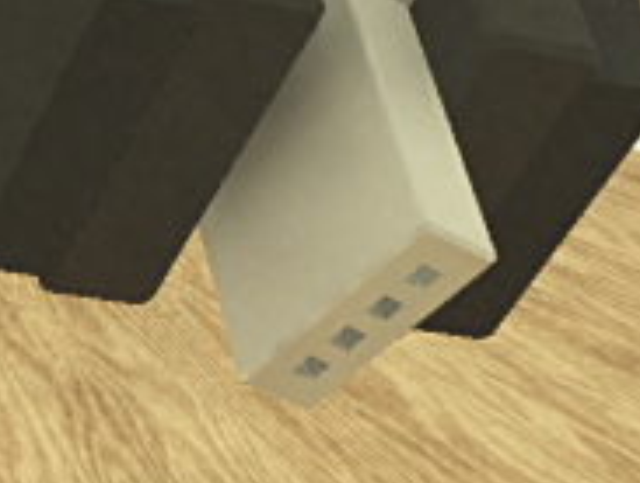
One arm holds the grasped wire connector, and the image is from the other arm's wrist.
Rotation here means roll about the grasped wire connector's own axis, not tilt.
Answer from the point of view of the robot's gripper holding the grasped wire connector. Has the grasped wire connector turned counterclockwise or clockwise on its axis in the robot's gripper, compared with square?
Counterclockwise

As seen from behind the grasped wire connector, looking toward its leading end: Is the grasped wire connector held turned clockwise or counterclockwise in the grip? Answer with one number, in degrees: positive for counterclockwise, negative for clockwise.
19

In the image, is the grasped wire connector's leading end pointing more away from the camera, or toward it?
Toward
